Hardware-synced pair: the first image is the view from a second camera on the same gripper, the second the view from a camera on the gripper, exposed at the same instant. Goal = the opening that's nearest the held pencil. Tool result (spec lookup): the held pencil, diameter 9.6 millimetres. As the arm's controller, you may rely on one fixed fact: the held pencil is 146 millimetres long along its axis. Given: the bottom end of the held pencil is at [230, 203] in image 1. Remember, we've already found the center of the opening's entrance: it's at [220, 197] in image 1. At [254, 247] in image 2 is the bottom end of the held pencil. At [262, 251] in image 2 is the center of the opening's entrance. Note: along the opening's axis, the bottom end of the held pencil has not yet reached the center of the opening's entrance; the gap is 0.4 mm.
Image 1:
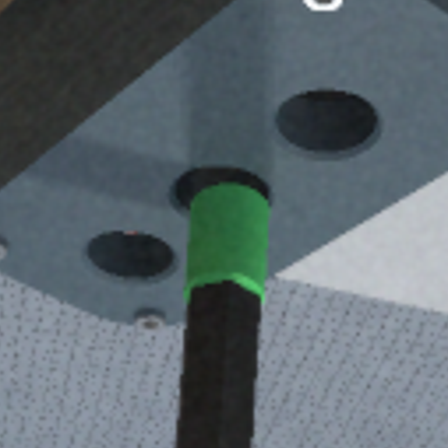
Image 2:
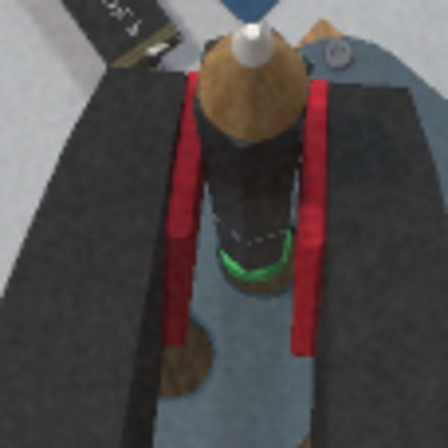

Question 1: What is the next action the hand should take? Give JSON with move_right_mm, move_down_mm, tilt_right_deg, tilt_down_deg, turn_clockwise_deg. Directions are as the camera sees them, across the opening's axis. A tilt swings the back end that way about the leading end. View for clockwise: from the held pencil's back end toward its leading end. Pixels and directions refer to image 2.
{"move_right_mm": 1.2, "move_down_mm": 0.5, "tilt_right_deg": 0, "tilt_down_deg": -4, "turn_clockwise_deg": 0}
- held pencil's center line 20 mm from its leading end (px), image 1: [220, 341]
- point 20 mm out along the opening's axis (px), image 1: [210, 342]
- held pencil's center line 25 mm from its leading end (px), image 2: [254, 228]
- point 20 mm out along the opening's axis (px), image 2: [264, 226]
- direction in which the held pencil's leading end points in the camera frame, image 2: [0.01, 0.28, 0.96]
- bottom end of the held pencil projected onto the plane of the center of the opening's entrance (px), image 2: [254, 248]
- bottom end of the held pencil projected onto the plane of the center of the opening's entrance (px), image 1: [230, 200]
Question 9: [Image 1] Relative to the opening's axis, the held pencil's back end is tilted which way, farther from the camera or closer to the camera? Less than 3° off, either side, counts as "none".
closer
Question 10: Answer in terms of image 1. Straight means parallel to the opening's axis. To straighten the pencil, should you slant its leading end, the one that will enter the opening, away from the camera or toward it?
toward
